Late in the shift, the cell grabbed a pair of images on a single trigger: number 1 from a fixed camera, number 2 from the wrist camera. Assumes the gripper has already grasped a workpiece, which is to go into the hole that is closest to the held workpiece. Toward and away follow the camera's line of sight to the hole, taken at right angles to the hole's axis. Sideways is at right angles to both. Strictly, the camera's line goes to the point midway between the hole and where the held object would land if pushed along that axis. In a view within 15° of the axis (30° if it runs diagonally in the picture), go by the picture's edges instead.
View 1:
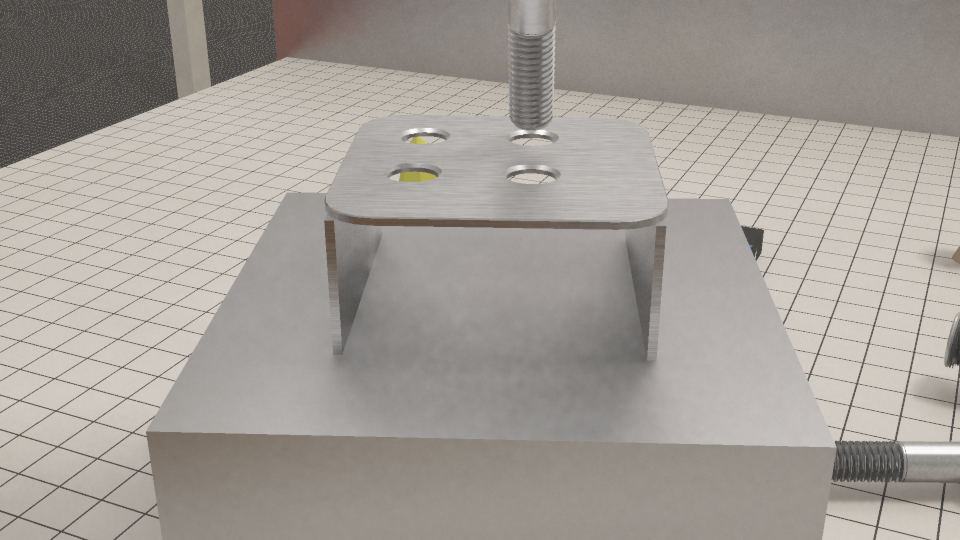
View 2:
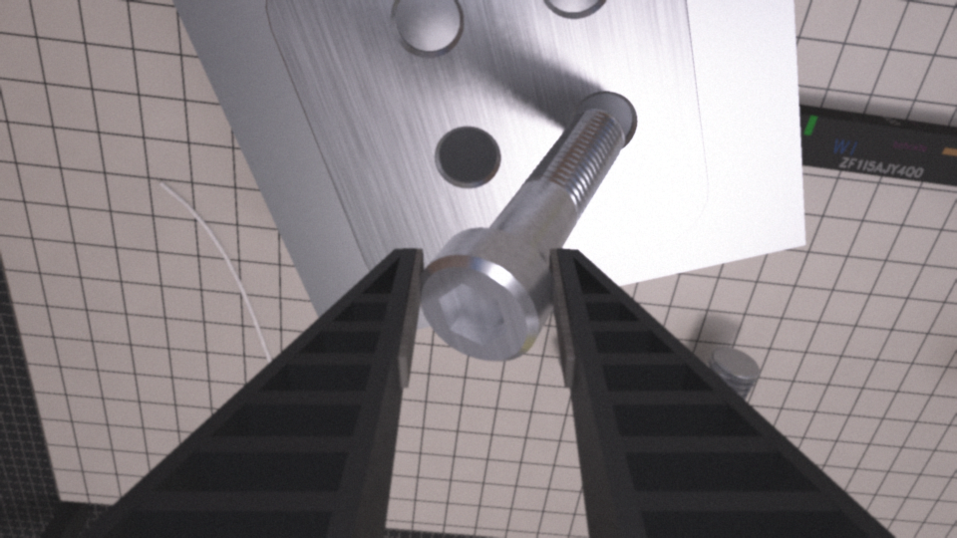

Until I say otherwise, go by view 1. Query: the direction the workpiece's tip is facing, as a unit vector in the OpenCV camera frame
[0.02, 0.66, 0.75]

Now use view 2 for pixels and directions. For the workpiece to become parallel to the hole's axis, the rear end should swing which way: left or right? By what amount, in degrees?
23.7° right

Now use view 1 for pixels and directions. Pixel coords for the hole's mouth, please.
[532, 137]

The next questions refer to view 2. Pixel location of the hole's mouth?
[603, 124]

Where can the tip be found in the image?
[597, 135]

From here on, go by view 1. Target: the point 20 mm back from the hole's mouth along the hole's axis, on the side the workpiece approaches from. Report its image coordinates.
[533, 83]

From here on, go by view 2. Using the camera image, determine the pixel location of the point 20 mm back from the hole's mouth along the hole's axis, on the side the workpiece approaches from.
[614, 151]

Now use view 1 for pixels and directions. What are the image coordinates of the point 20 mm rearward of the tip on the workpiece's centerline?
[531, 72]

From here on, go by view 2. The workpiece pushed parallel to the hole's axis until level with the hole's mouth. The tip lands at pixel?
[593, 125]

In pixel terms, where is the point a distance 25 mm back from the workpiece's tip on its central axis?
[567, 177]

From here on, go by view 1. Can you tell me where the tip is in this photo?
[531, 117]

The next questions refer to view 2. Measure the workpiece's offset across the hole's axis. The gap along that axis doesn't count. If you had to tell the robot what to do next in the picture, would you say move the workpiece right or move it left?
I'd say move it right.

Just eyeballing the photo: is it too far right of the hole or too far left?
It's too far left.

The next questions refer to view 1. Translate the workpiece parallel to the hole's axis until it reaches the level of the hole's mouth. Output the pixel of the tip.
[530, 139]

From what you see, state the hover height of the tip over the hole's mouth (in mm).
8.3
